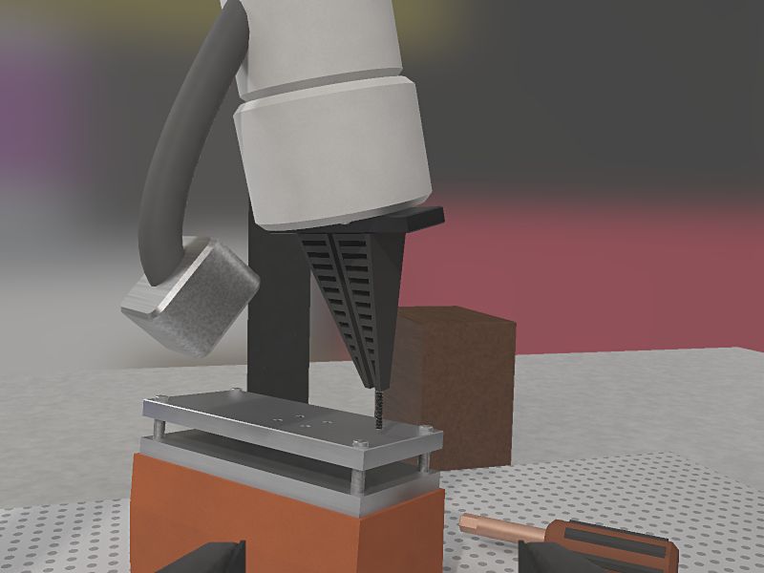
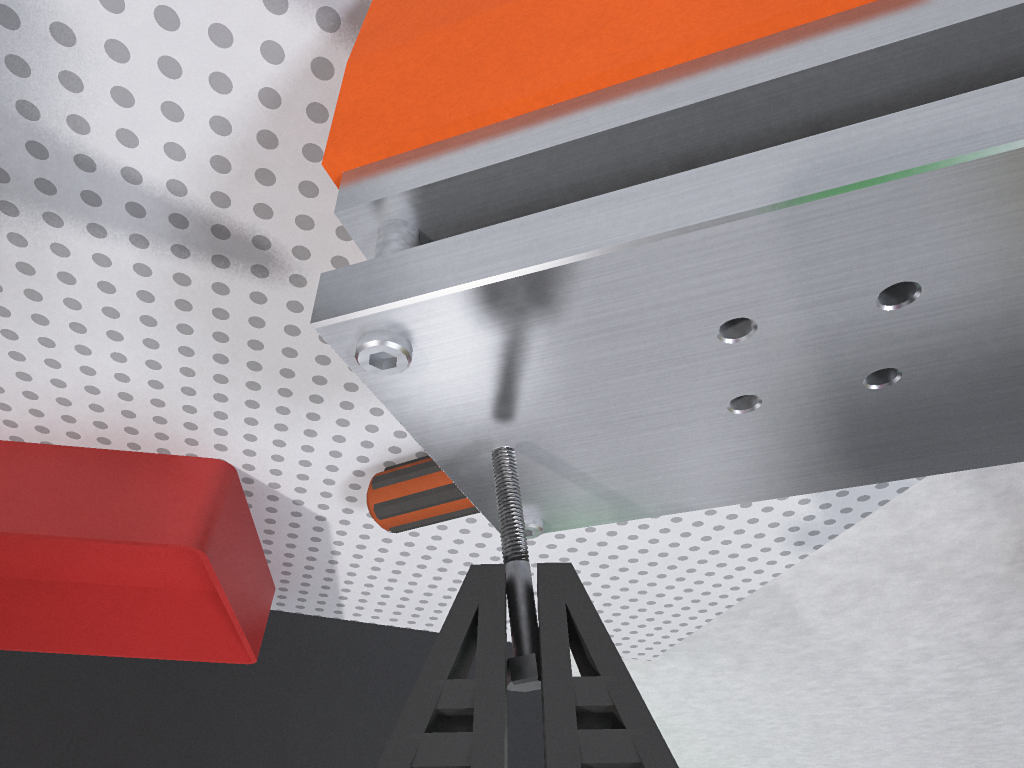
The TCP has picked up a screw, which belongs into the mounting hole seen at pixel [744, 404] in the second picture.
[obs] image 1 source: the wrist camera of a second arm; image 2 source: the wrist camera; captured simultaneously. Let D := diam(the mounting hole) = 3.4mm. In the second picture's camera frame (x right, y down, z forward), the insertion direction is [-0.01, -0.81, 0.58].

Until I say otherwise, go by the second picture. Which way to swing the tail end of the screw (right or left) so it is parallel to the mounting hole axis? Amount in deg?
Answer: 6 degrees left
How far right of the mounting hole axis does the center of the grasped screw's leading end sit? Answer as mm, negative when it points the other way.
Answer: -29.3
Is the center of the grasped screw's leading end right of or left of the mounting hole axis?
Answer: Left
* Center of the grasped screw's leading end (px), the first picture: (379, 429)
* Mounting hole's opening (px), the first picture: (327, 422)
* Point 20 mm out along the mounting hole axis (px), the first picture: (330, 375)
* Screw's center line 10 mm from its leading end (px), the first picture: (379, 403)
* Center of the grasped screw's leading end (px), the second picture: (503, 450)
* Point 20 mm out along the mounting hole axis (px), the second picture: (788, 568)
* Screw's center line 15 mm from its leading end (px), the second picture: (517, 568)
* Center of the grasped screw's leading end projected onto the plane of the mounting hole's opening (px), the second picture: (502, 433)
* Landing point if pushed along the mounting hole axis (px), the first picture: (378, 435)
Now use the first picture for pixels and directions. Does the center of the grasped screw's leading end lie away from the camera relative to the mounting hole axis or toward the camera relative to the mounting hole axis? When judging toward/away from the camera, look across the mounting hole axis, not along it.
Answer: Toward
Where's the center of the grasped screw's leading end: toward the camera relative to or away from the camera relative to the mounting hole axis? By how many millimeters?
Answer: 20.0 mm toward
